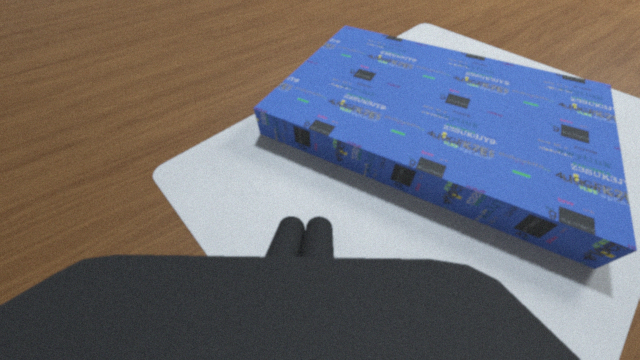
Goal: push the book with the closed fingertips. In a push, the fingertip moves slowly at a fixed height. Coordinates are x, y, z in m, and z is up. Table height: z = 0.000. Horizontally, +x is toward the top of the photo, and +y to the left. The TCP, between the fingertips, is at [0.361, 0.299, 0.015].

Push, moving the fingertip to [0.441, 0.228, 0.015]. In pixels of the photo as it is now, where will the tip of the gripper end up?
[416, 120]

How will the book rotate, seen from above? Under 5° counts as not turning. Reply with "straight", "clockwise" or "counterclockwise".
straight

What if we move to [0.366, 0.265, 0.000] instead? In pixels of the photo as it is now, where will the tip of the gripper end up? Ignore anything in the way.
[370, 235]

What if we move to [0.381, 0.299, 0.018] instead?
[306, 193]
